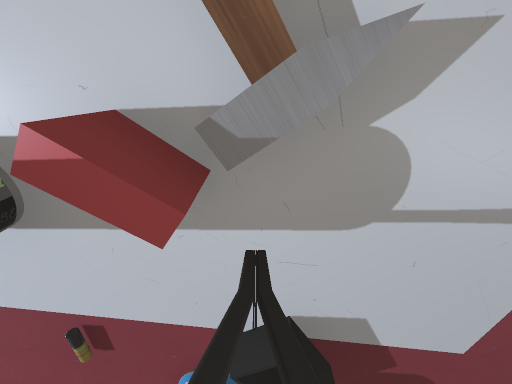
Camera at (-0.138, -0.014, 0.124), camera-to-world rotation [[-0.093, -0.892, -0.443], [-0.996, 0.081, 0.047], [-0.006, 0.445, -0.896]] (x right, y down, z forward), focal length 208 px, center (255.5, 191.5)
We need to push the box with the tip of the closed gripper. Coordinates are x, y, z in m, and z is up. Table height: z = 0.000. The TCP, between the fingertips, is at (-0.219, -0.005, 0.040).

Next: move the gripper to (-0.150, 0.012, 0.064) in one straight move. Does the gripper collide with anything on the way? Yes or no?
No
